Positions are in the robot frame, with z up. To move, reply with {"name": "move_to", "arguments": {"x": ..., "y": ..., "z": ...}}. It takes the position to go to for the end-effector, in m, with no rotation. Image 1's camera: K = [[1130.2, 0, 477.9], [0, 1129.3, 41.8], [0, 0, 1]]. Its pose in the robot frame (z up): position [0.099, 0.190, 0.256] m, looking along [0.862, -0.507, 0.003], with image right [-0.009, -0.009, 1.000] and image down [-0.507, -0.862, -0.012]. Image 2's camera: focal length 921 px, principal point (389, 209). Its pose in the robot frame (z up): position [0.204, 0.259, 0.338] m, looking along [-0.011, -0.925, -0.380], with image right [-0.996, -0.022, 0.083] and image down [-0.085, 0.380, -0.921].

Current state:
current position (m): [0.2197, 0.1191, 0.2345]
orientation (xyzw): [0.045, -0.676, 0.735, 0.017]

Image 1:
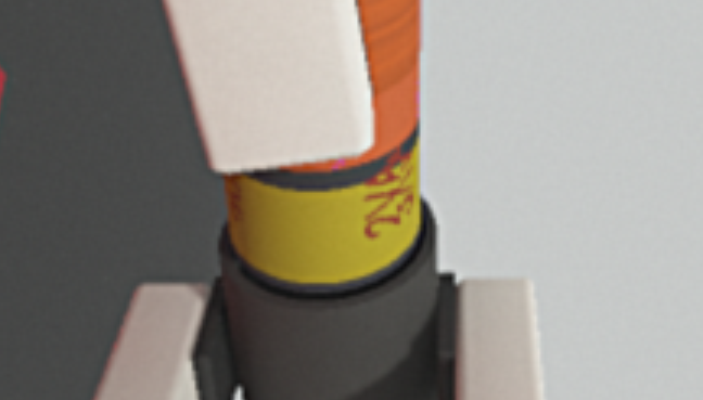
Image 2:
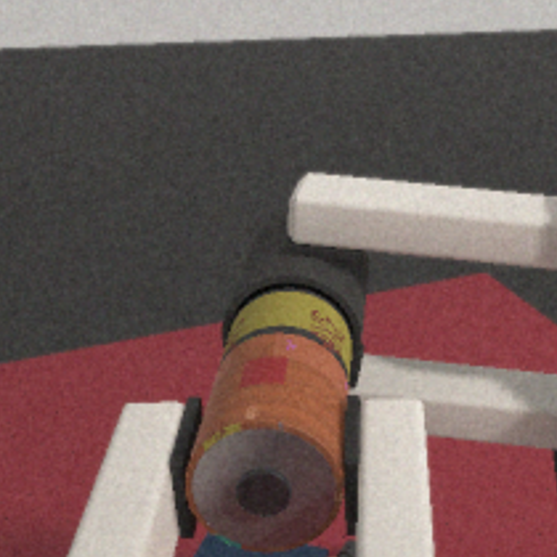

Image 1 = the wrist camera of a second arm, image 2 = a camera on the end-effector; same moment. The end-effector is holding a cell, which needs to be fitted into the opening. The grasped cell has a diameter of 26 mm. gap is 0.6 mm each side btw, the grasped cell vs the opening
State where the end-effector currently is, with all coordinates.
[0.2197, 0.1191, 0.2345]

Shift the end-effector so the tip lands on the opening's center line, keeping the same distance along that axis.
{"name": "move_to", "arguments": {"x": 0.2197, "y": 0.1191, "z": 0.2348}}
